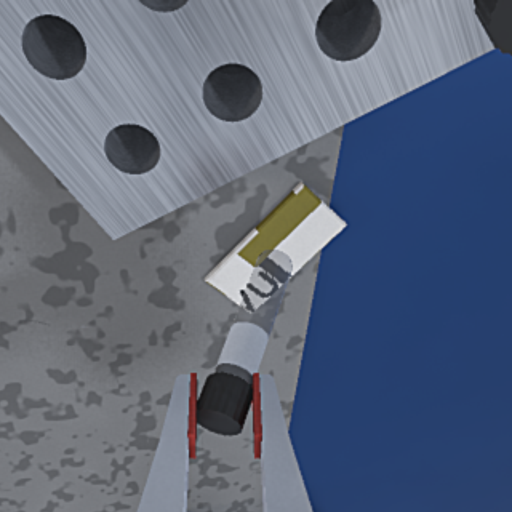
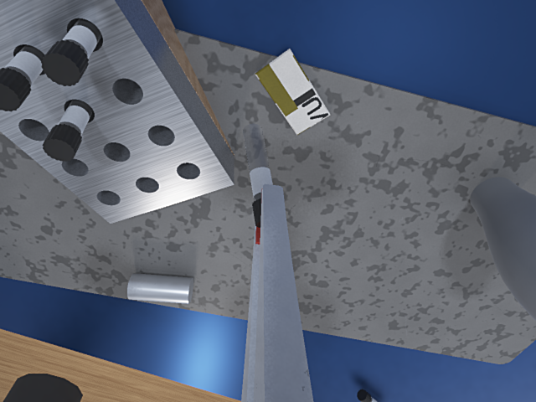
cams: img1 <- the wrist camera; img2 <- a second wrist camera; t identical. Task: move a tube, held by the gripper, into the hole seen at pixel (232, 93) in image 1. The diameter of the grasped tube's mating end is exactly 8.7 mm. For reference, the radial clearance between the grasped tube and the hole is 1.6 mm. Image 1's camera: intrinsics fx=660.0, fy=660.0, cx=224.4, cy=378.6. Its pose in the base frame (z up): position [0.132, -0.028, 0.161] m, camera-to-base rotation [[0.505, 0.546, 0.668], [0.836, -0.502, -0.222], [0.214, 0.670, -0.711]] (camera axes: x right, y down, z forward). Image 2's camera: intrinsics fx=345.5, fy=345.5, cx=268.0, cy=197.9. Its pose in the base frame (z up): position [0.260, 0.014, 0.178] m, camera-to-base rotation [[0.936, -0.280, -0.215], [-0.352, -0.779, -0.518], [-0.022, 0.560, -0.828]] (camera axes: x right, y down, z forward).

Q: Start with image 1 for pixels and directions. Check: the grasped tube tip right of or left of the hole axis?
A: right
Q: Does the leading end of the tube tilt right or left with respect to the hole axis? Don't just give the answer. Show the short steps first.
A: Leading end at (276, 260)
30 mm back along its center line: (238, 363)
If it were straight, that would be at (283, 354)
The difference has a component of 44.6 px left
At about 4.67 px/mm, that's 44.6 / 4.67 = 9.6 mm
Its back end leans asin(9.6 / 30) = 19° that way, so its leading end points right
Answer: right
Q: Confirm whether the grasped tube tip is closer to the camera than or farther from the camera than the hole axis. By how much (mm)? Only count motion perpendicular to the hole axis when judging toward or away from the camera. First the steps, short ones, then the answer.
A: Image 1: leading end at (276, 260), hole at (232, 93)
Image 2: leading end at (252, 128), hole at (161, 135)
Let g be the gap along the axis, d the offset away from image 1's camera, and s the offset to the right in image 1
s ≈ 7.6 mm
In image 1 it looks 36.9 mm out along the axis: 0.46 g + 0.89 d - 0.05 s = 36.9
In image 2 it looks -13.4 mm out along the axis: 0.63 g - 0.23 d - 0.74 s = -13.4
Solving: g = 2.5 mm, d = 40.6 mm
Answer: 40.6 mm farther
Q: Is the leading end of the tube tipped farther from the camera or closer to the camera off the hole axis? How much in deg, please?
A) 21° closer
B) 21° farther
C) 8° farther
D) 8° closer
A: D
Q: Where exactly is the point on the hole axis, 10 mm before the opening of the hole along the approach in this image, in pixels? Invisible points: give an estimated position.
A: (232, 120)
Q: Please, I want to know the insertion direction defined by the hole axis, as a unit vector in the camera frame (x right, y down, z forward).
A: [0.00, -0.77, 0.63]
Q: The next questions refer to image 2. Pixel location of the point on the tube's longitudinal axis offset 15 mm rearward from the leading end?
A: (257, 157)
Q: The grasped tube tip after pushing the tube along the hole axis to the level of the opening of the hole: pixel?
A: (252, 125)
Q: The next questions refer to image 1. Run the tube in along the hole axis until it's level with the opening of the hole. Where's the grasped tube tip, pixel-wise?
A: (275, 254)
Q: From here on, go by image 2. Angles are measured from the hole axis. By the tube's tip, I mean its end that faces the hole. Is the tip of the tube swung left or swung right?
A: It's swung left.
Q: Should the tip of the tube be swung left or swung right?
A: It should be swung right.
